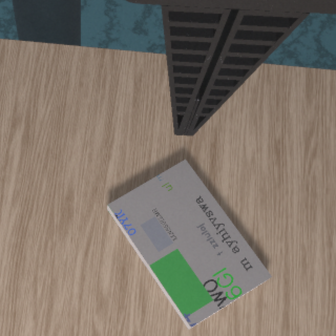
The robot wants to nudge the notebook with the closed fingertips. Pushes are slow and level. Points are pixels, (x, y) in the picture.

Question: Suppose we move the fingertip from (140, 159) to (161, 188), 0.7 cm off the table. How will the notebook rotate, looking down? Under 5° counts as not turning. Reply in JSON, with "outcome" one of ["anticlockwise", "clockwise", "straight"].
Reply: {"outcome": "straight"}
